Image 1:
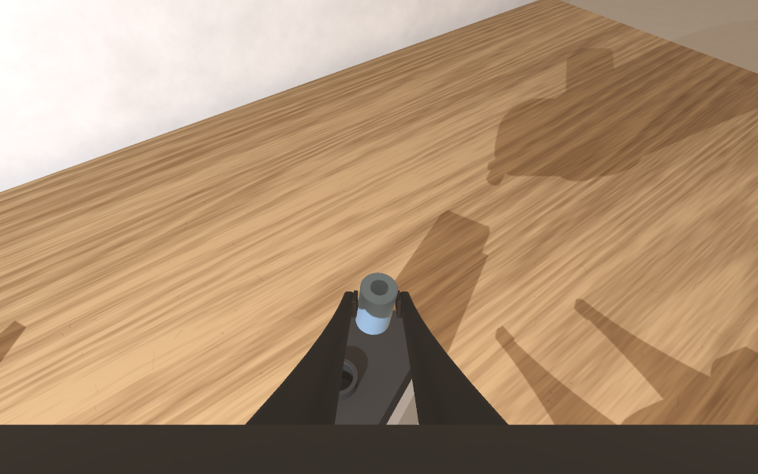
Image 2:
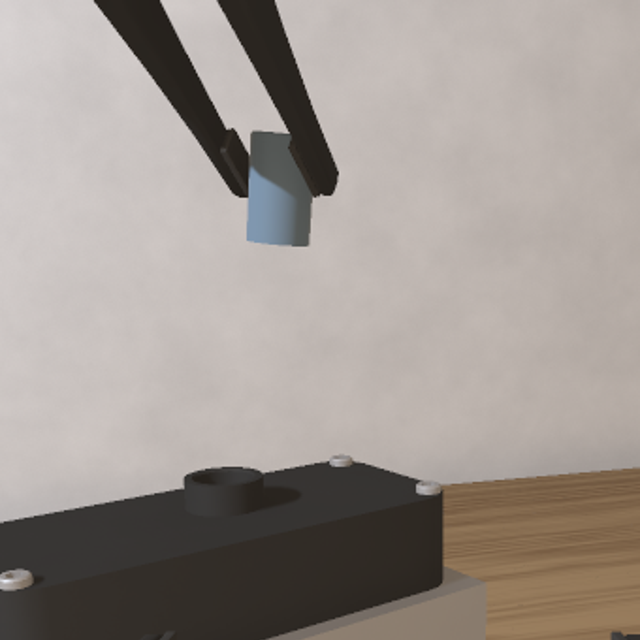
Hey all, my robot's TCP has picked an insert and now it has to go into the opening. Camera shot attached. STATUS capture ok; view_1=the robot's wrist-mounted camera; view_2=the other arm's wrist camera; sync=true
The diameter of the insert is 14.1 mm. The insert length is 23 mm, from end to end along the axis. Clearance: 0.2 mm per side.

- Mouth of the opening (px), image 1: (338, 376)
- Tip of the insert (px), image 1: (372, 319)
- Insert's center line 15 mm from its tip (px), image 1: (376, 299)
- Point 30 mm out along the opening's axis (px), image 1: (334, 349)
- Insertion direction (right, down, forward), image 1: [0.00, 0.65, 0.76]
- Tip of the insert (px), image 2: (277, 242)
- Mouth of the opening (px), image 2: (223, 476)
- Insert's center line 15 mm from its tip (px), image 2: (281, 172)
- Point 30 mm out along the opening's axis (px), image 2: (215, 353)
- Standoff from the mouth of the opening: 5.5 cm
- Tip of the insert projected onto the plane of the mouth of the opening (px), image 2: (289, 481)
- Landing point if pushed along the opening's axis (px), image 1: (373, 374)
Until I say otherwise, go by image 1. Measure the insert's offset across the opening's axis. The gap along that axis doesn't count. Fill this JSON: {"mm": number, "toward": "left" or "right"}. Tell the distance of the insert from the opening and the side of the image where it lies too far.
{"mm": 18, "toward": "right"}
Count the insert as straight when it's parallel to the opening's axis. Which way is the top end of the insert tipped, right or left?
It's tipped right.
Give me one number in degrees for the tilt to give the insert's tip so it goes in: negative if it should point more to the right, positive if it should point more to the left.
-7°
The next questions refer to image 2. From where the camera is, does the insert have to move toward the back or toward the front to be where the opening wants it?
back
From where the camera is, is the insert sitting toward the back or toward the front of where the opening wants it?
front
